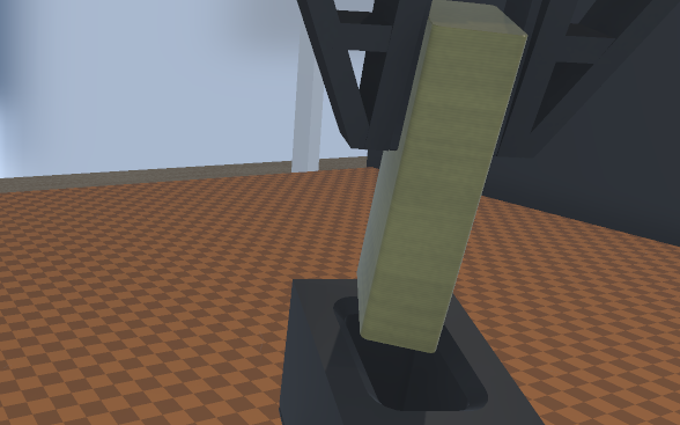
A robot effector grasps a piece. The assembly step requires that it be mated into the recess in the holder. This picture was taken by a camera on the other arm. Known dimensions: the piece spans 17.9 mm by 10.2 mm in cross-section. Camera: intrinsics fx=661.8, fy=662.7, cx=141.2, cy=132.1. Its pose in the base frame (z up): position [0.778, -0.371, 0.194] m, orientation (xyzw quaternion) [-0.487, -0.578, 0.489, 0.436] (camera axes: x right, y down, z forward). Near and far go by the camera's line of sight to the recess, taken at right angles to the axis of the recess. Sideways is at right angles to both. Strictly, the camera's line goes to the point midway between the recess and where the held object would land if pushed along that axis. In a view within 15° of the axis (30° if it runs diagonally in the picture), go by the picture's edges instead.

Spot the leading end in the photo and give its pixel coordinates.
(392, 307)
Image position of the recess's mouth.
(403, 347)
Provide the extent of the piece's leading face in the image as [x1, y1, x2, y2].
[356, 268, 436, 355]
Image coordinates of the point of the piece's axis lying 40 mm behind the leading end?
(457, 52)
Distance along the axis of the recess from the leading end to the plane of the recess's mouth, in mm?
3 mm
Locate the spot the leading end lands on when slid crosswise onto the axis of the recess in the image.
(407, 330)
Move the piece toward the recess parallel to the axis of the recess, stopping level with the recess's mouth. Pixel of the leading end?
(389, 324)
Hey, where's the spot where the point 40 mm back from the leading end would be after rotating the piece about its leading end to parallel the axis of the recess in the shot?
(440, 51)
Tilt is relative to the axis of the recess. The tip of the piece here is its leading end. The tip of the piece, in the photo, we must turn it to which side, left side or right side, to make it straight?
right
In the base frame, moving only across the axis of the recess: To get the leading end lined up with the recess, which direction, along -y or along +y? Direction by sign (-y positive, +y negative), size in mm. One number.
-1
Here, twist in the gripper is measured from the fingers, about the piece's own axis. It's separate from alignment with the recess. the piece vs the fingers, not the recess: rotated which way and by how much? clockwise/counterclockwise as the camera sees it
clockwise, 15°
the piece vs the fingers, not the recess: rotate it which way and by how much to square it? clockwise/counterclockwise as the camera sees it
counterclockwise, 15°
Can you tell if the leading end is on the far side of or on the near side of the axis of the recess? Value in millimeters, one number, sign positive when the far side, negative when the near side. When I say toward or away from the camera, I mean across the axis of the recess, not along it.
4
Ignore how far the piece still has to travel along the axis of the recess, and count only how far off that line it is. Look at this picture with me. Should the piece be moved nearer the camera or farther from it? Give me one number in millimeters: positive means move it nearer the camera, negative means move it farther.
+4 mm
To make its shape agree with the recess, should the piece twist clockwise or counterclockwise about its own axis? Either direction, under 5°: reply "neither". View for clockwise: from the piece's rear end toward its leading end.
counterclockwise
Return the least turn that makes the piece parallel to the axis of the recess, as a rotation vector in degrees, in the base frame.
[3, 1, -1]
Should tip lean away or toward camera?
away
